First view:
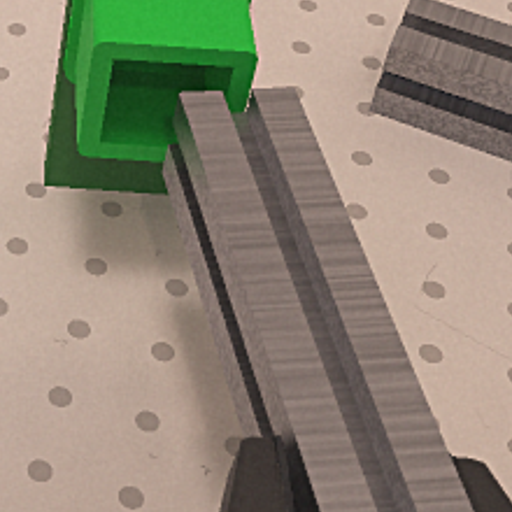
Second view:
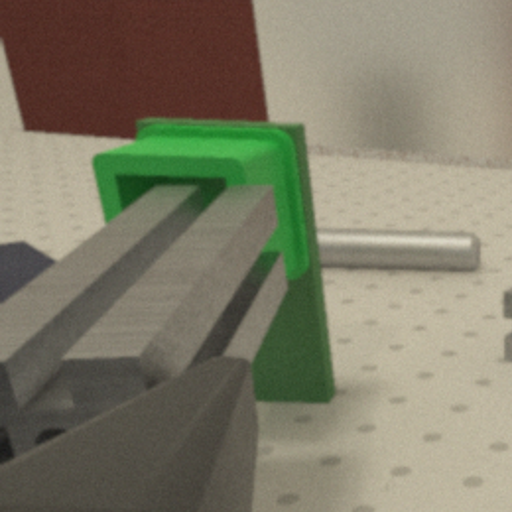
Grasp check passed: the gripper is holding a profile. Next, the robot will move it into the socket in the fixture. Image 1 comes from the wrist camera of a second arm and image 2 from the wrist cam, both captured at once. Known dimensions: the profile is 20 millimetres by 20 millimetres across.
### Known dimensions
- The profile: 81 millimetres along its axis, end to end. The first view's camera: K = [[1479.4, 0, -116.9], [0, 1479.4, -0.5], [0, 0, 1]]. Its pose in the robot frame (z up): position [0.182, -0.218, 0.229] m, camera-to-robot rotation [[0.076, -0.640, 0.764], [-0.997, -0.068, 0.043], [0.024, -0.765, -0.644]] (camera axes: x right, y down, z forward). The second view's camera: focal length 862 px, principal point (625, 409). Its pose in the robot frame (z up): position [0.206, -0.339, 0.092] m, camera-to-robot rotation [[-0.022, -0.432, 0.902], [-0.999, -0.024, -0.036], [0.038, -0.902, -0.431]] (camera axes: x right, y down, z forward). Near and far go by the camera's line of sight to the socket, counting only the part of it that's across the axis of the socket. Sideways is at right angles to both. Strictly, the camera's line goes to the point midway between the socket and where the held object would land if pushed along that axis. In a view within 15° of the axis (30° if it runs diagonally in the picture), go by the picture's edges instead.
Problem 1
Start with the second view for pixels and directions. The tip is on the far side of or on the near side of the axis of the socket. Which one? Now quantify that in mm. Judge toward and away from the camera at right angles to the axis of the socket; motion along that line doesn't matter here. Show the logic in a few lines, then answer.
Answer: The second view: tip at (224, 238), socket at (180, 229)
The first view: tip at (226, 130), socket at (164, 105)
Let g be the gap along the axis, d the offset away from the second view's camera, and s the offset downward in the second view
s ≈ 5.4 mm
In the second view it looks -5.6 mm out along the axis: 0.48 g + 0.88 d - 0.03 s = -5.6
In the first view it looks 5.1 mm out along the axis: 0.7 g + 0.22 d + 0.68 s = 5.1
Solving: g = 4.8 mm, d = -8.8 mm
Final answer: Near side, 8.8 mm
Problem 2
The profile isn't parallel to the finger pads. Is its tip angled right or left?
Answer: Left
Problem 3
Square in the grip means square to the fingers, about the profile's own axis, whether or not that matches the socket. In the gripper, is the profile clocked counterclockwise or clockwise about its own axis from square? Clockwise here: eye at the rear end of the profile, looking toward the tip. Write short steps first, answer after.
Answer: Across its tip, its midline runs from (167, 239) to (280, 238)
Square in the fingers, that would run from (167, 238) to (280, 239)
So it's rolled about 2° counterclockwise
Final answer: Counterclockwise
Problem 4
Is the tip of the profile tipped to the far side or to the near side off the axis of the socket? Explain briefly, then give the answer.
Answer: If it were straight, the profile would be seen about 27° from end-on
It's seen about 20° from end-on
Its rear end leans 27 - 20 = 7° to the near side, so its tip points to the far side
Final answer: Far side
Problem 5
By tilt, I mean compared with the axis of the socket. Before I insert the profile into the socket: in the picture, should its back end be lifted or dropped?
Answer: Lifted
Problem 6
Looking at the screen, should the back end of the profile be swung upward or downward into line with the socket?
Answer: upward
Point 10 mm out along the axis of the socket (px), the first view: (168, 146)
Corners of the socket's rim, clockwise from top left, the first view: (113, 58), (234, 67), (213, 151), (99, 142)
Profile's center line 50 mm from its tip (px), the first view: (315, 374)
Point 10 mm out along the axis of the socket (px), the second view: (155, 243)
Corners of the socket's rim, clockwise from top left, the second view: (114, 173), (225, 177), (242, 282), (136, 279)
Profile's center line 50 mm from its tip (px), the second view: (144, 338)
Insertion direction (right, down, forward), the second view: [-0.02, -0.43, 0.90]
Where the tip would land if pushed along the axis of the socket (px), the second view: (234, 232)
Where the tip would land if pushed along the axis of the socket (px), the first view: (223, 110)
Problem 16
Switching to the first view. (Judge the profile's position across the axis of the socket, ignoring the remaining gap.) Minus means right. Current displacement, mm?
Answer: -10.1 mm
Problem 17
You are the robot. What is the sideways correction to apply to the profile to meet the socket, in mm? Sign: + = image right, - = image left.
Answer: -10.1 mm
